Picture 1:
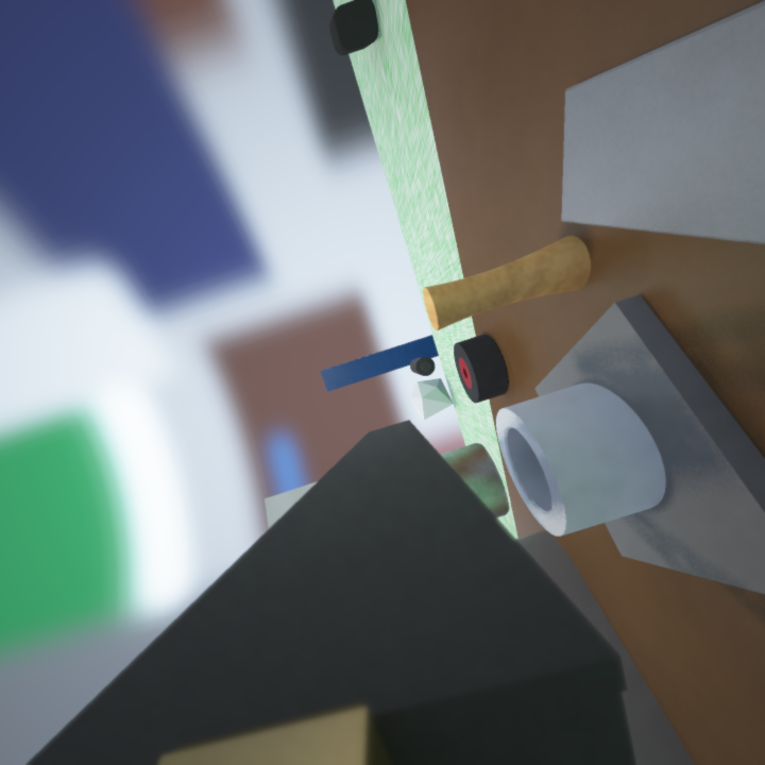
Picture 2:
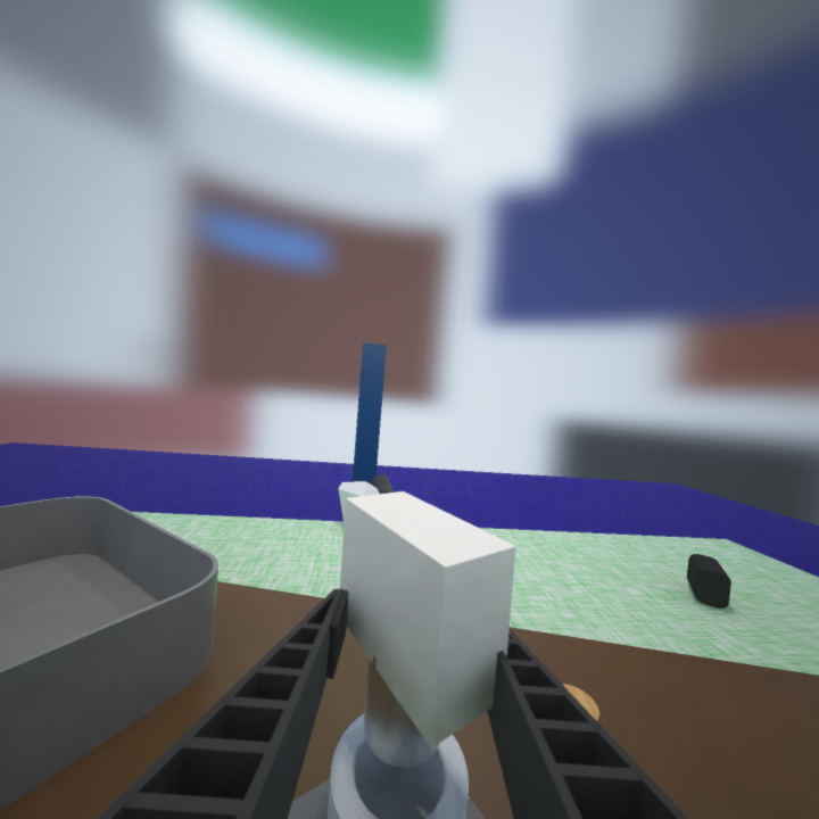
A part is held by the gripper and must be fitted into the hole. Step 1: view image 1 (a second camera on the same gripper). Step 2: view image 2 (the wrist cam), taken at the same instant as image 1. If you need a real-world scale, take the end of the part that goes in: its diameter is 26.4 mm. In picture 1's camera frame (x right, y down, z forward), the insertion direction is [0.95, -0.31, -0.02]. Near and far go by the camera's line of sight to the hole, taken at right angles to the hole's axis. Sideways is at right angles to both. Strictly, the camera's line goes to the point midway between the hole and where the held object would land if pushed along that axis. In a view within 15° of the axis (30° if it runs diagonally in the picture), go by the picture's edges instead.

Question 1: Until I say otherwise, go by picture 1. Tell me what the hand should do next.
It's lined up and straight, so push it straight in.
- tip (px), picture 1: (492, 476)
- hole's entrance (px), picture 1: (525, 468)
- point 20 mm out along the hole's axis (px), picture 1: (472, 485)
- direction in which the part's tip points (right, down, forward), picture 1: [0.95, -0.31, -0.02]
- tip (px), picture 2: (402, 727)
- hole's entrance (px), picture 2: (400, 766)
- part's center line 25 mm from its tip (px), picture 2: (408, 655)
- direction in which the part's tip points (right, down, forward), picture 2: [-0.07, 1.00, 0.03]
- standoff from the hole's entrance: 11.9 mm
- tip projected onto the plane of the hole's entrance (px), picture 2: (399, 761)
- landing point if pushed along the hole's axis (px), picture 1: (523, 466)
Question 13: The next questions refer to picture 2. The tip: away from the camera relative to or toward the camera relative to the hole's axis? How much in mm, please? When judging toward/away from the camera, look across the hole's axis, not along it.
1.4 mm away
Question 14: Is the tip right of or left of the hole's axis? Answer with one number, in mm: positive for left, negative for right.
0.2
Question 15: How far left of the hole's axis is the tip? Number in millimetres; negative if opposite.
0.2
